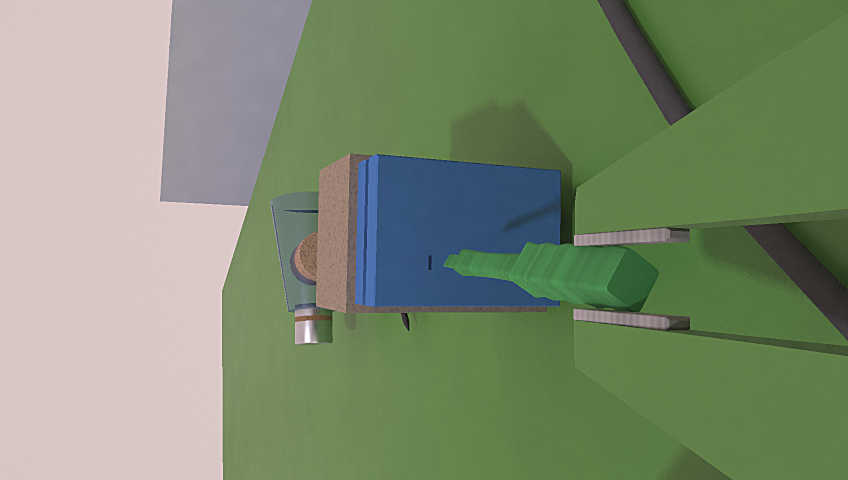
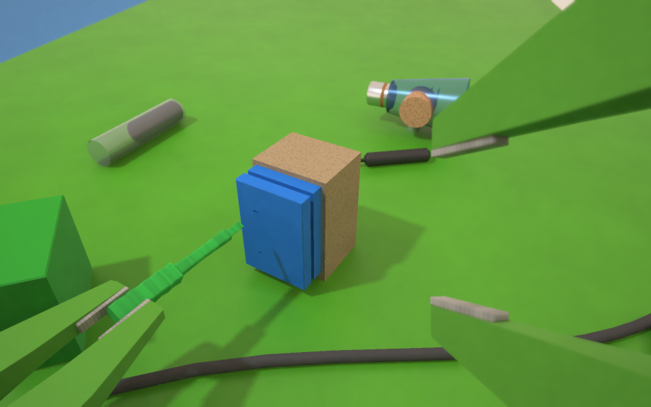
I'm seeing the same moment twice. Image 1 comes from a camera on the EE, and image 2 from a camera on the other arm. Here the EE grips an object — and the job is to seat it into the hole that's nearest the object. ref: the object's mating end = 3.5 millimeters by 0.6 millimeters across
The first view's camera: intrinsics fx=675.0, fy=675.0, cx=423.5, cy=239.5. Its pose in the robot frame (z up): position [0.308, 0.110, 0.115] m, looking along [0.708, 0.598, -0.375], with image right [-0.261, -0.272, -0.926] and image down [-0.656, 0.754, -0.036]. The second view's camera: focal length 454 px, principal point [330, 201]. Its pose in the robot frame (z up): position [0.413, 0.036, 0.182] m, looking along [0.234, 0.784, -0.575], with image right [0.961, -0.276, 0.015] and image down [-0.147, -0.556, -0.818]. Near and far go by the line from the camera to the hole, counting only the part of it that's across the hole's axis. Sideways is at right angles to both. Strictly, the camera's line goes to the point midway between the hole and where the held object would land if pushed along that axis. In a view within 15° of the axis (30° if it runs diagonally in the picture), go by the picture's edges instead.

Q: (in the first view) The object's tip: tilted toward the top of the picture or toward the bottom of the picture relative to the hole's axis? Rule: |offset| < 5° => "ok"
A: ok
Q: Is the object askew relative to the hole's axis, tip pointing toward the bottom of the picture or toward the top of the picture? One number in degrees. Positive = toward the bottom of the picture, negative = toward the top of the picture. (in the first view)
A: -3.2
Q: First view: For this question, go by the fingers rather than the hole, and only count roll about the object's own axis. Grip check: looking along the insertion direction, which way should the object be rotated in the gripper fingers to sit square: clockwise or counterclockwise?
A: Counterclockwise
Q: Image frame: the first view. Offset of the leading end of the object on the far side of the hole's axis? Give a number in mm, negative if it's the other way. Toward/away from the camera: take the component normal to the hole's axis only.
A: -0.4
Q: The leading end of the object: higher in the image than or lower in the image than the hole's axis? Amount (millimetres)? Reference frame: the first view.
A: Higher, 0.5 mm
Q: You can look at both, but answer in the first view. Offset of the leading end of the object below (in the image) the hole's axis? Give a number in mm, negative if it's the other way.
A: -0.5
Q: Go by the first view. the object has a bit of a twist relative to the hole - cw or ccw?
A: cw
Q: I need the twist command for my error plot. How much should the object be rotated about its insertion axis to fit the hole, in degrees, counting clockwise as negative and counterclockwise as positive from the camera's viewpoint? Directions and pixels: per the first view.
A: 30.5°
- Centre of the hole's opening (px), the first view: [430, 262]
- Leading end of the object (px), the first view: [447, 260]
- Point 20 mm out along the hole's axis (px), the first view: [462, 262]
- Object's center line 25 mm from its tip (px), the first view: [495, 265]
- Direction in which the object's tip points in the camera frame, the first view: [-0.38, -0.02, 0.93]
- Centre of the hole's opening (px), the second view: [256, 211]
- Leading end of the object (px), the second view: [241, 224]
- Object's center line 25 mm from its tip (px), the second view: [202, 252]
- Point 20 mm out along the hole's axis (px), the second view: [229, 233]
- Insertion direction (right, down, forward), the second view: [0.51, -0.49, 0.71]
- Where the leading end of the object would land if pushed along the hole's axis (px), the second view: [256, 211]
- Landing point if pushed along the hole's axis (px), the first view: [428, 261]
